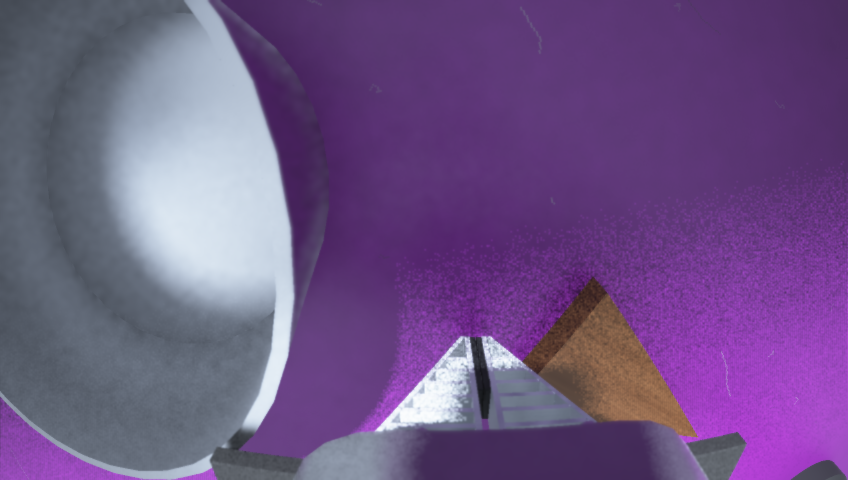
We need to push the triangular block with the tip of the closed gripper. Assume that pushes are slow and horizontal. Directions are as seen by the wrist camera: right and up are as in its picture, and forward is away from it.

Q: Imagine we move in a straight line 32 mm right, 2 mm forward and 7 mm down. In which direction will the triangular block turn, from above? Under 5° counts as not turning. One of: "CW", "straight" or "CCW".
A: straight
